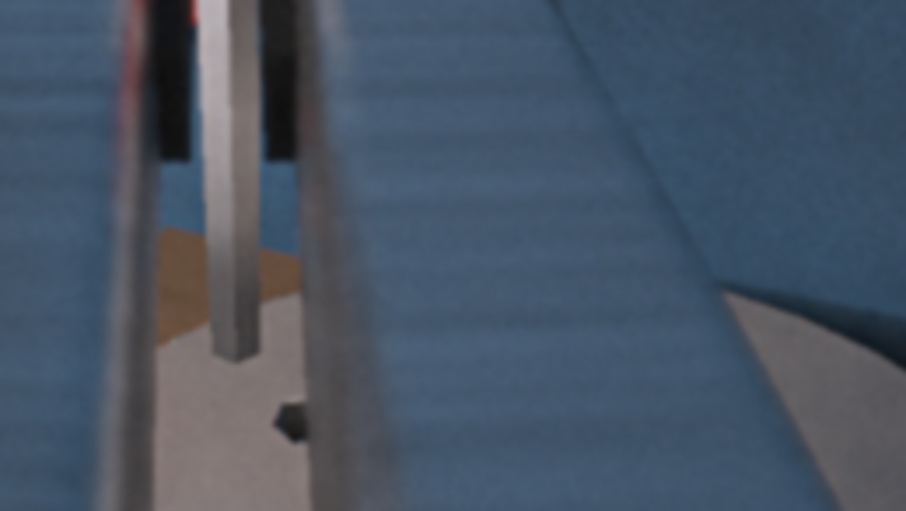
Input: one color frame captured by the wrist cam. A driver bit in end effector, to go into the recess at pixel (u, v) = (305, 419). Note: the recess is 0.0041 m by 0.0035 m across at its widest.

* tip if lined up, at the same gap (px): (299, 344)
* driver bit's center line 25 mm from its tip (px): (228, 45)
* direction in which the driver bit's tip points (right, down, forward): [0.01, 0.78, 0.63]
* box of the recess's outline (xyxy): [276, 397, 334, 441]
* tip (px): (235, 345)
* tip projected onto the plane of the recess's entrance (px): (245, 419)
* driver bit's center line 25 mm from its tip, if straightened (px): (198, 35)
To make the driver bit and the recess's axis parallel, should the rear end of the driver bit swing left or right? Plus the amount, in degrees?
left, 4°
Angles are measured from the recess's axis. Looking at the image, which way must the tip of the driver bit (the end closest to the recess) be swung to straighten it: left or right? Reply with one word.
right
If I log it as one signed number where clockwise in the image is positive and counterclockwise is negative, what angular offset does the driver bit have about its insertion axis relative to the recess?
-23°
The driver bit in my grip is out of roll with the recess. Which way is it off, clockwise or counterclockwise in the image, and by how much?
Counterclockwise, by 23°.
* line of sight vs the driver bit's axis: 39°
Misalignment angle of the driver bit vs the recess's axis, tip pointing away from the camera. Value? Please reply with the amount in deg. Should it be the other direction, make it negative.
+2
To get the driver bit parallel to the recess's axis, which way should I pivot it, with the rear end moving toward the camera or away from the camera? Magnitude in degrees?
away, 2°
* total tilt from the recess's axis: 4°
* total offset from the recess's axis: 4.0 mm
